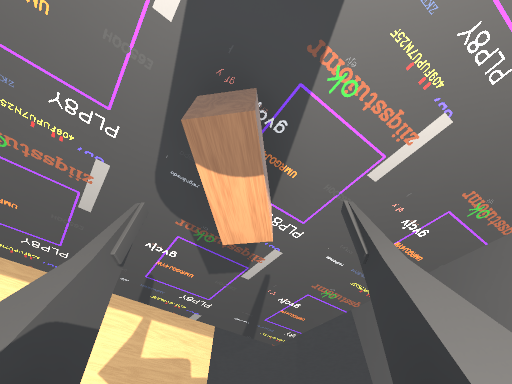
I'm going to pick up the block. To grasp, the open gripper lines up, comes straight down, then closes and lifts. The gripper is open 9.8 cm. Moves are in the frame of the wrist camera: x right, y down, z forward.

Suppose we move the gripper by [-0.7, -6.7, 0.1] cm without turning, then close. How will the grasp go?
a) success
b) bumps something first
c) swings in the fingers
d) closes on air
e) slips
d

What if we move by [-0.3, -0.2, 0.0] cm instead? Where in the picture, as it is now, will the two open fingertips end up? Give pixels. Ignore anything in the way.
[141, 203] and [336, 201]

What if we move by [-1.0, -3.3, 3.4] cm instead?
[155, 153] and [307, 151]

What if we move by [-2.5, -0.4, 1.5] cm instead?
[115, 199] and [286, 197]

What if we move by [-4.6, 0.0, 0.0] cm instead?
[56, 207] and [249, 205]
